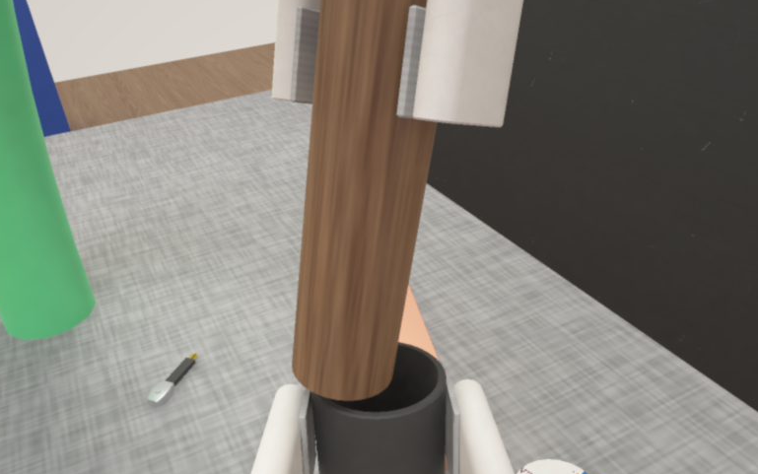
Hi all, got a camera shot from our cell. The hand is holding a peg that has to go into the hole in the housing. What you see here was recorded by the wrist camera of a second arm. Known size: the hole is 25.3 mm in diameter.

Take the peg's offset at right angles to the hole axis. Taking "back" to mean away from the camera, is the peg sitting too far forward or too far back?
too far forward

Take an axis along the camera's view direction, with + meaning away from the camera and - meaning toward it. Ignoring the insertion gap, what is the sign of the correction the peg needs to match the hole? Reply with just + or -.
+

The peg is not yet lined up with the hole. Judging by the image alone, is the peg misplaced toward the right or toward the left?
Toward the left

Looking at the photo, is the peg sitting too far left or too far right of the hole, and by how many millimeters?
Too far left, 7.2 mm

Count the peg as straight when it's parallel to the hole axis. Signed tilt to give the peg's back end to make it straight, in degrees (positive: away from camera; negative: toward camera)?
+4°

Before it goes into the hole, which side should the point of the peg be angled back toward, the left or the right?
It should be angled back toward the right.
